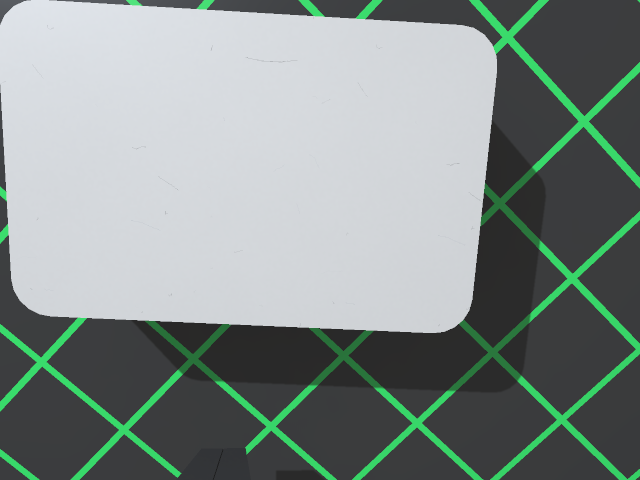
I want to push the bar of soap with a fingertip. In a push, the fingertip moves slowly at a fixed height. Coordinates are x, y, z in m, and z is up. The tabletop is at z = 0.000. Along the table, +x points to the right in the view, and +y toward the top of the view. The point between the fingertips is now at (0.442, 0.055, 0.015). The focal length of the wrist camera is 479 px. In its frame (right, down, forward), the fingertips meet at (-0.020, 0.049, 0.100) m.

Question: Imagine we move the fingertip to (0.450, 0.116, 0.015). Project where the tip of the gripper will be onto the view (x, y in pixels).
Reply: (256, 179)

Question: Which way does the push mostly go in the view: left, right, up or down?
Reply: up

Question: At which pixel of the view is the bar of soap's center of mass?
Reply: (255, 174)

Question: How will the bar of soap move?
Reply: It slides along with almost no turn.
